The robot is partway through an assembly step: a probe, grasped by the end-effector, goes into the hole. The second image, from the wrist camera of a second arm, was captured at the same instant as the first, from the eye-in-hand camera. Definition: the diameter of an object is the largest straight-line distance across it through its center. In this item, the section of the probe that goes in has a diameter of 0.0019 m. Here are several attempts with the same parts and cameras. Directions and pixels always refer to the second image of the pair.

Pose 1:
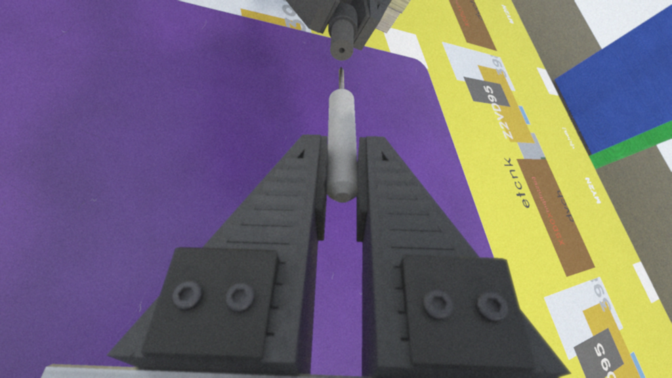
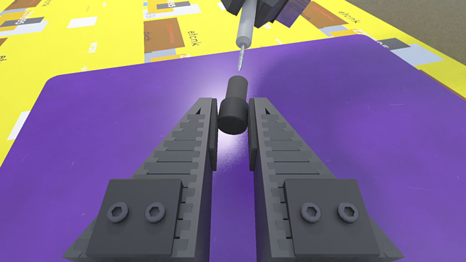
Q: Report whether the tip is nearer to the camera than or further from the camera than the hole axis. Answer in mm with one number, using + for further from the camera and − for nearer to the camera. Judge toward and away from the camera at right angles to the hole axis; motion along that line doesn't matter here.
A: 1.0
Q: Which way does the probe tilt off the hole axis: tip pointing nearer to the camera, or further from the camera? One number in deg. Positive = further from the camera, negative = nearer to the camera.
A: 5

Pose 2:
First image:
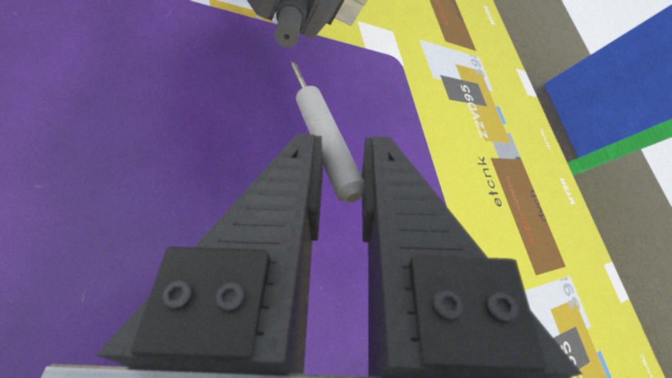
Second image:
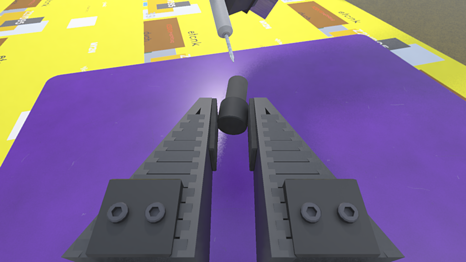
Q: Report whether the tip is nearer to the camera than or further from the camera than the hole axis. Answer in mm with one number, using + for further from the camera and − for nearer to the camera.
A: -0.2
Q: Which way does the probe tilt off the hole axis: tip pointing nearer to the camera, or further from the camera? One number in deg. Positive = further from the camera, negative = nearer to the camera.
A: 8
